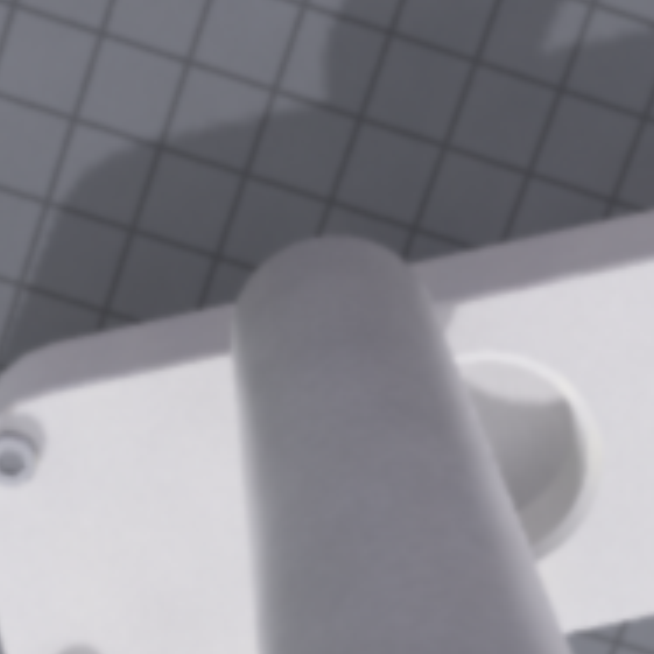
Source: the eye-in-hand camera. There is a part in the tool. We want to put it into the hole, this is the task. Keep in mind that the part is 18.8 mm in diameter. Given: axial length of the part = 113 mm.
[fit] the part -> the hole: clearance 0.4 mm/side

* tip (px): (334, 336)
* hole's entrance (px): (484, 465)
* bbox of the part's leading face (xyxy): [230, 236, 437, 434]
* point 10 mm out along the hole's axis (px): (498, 504)
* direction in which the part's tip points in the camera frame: [-0.02, -0.28, 0.96]
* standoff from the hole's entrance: 1.0 mm
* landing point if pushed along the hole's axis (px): (333, 333)
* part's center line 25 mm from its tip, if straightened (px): (355, 426)
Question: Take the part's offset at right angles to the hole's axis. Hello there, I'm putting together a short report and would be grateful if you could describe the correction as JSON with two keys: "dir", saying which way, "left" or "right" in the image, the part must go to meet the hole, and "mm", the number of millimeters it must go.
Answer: {"dir": "right", "mm": 9.6}
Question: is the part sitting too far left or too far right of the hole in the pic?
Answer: too far left
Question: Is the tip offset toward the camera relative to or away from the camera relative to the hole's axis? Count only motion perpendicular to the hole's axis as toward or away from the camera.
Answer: toward
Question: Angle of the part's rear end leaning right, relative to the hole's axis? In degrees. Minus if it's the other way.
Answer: 0
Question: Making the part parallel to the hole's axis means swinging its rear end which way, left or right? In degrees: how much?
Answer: 0°
